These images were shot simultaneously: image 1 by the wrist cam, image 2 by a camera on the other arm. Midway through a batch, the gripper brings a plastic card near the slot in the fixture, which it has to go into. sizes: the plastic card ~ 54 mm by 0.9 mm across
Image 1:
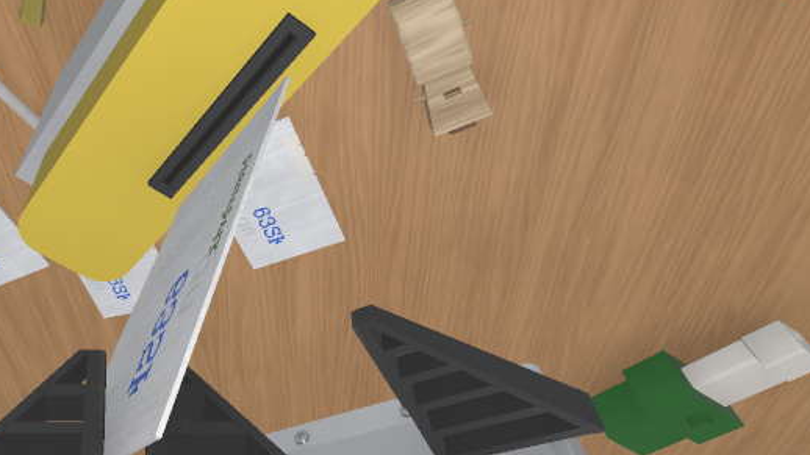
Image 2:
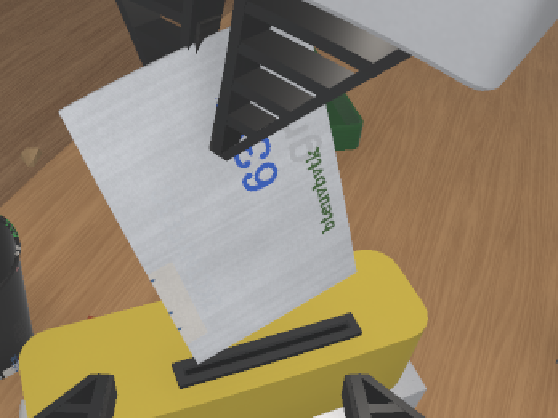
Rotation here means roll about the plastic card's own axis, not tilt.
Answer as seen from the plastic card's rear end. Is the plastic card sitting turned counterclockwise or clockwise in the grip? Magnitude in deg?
clockwise, 23°
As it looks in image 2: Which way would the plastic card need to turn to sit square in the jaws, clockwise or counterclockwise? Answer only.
counterclockwise
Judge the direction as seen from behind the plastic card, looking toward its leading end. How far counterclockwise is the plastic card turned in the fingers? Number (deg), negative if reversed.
-23
